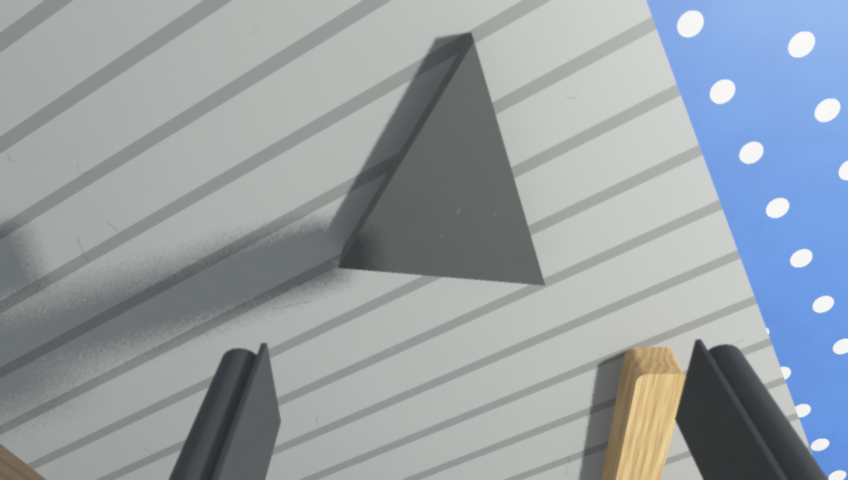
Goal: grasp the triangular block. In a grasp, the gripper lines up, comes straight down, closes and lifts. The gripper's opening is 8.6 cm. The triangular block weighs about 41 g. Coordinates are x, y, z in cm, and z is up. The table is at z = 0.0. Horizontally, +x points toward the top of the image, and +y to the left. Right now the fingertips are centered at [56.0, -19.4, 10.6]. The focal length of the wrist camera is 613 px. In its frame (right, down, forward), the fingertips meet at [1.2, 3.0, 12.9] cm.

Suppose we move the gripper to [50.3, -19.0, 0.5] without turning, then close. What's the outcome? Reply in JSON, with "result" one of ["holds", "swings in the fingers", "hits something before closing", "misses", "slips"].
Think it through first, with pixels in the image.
Open fingertips: [336, 315] and [551, 313]
Their height above the table: 0.5 cm
Way in: clear.
Between the pads: nothing. They close 0.9 cm to the side of it.
Answer: {"result": "misses"}
